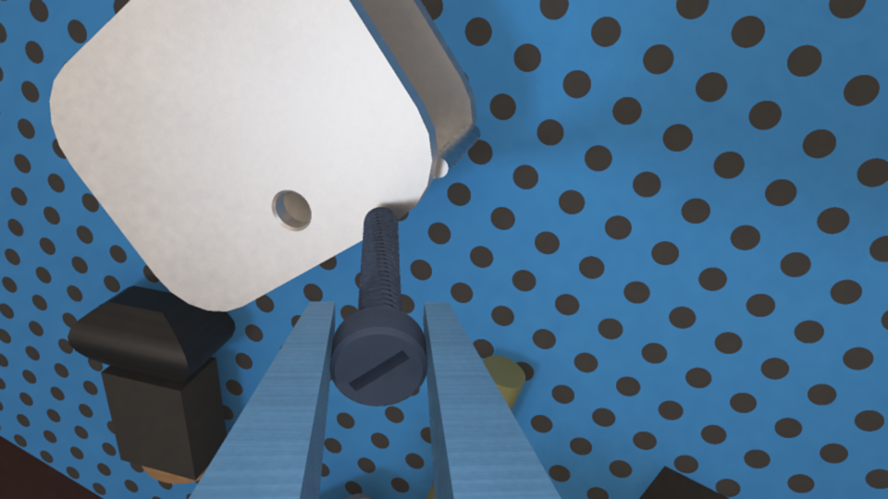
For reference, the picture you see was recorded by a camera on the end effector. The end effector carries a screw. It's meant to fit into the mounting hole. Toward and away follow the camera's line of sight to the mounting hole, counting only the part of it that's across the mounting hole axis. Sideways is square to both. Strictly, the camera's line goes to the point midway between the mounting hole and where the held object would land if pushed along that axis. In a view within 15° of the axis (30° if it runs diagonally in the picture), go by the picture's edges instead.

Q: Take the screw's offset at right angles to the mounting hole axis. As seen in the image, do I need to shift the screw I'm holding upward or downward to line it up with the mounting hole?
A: upward
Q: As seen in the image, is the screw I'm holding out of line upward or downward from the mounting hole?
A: downward
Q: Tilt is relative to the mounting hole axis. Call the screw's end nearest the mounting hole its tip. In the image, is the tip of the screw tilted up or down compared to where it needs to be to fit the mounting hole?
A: up
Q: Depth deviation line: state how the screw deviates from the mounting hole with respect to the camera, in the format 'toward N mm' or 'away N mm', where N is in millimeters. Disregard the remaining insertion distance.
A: toward 18.1 mm
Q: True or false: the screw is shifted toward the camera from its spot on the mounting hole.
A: True
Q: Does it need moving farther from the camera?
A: Yes.
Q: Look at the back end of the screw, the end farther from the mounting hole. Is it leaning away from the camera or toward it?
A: Toward it
